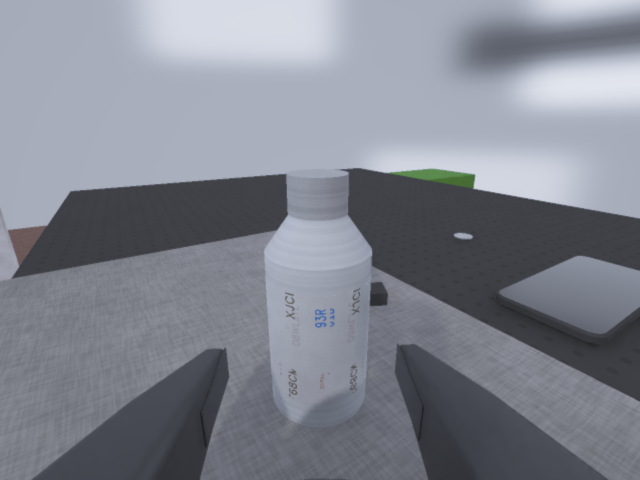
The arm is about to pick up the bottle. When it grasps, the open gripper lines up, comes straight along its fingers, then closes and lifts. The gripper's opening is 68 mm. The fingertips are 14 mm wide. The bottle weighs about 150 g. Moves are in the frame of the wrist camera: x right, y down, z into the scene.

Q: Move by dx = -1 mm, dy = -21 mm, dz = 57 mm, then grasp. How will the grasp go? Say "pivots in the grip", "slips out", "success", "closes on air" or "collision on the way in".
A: success

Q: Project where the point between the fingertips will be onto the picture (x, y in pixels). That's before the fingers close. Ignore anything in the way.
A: [313, 288]

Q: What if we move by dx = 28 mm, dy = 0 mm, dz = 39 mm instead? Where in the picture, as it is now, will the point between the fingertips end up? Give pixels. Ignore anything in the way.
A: [367, 333]

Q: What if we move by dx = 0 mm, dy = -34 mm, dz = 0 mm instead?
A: [312, 275]

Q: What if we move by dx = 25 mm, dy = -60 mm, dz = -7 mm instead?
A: [375, 211]

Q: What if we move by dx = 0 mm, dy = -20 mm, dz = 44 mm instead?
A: [314, 294]

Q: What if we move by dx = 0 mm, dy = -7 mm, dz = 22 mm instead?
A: [313, 328]

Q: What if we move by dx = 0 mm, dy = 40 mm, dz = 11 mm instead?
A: [312, 443]

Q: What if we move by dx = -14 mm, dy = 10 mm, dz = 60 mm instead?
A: [291, 340]

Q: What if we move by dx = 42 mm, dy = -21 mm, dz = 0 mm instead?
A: [416, 308]
